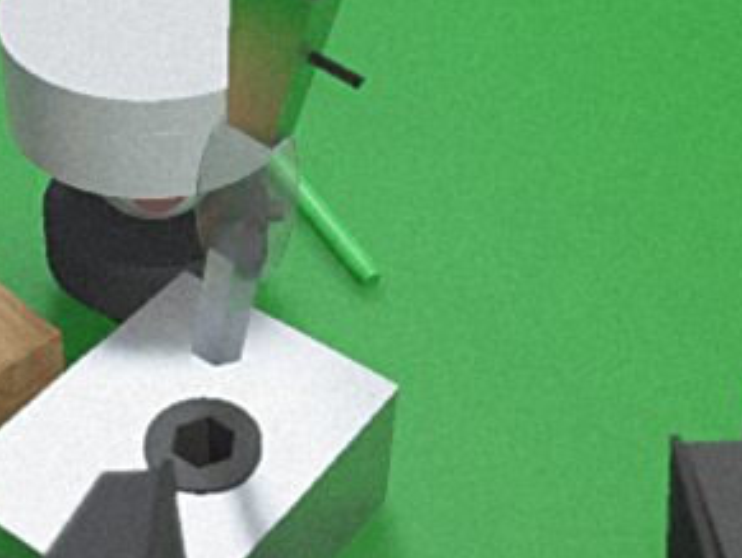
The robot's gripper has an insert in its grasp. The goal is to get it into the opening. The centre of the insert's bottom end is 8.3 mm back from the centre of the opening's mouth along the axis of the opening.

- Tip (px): (217, 348)
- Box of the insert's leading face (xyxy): [192, 329, 242, 367]
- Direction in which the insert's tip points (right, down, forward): [-0.17, 0.78, 0.60]
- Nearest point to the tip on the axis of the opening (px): (203, 400)
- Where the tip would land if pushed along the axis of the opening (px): (217, 388)

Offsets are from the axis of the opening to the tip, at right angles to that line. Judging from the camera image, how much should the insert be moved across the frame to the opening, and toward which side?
2.0 mm toward the left

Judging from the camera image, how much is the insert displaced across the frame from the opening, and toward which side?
2.0 mm toward the right

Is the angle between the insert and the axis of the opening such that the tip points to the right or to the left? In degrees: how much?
Left, 7°

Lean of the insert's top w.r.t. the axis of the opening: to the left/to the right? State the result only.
Right

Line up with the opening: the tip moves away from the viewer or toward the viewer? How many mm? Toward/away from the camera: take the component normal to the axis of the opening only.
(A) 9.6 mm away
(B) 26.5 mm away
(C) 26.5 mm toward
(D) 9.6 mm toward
D

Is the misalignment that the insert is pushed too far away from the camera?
Yes
